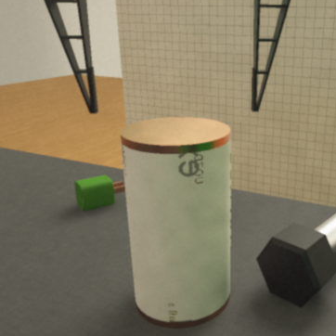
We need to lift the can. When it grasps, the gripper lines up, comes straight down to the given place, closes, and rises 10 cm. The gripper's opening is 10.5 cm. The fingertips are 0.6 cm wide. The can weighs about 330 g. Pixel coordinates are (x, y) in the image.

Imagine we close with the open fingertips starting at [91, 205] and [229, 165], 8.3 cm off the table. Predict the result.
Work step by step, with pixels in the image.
Way in: clear.
The fingers overlap it by 3.9 cm from their tips.
Width at the pads: 6.2 cm
Once gripped, the pads press on it about 15° from head-on.
Weight: about 330 g
Center of mass: [180, 218], 1.3 cm horizontally from the middle of where it's gripped
The pads can hold that.
Answer: It's held firmly, and lifts cleanly.
